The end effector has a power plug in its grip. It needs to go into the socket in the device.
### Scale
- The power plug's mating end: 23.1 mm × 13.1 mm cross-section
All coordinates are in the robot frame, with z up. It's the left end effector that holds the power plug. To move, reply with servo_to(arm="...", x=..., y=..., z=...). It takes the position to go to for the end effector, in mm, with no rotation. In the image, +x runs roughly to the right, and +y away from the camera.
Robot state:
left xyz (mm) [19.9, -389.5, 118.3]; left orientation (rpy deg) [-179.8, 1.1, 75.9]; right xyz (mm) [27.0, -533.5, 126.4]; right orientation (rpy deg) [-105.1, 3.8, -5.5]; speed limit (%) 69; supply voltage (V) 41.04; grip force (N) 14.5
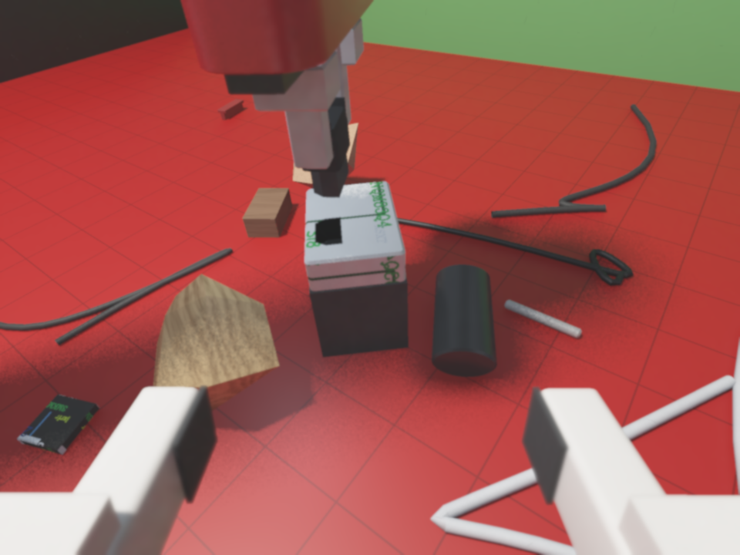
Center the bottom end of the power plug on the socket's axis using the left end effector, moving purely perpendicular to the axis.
servo_to(arm="left", x=15.2, y=-392.0, z=118.3)
